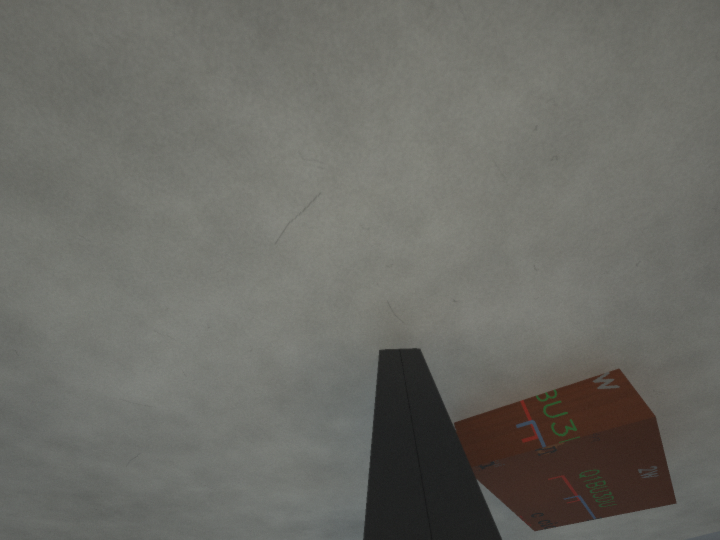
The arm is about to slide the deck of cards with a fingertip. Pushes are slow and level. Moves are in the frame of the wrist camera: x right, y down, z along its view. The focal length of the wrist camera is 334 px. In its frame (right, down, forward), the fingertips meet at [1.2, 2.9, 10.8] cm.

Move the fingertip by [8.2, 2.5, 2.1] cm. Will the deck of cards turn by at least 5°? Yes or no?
Yes
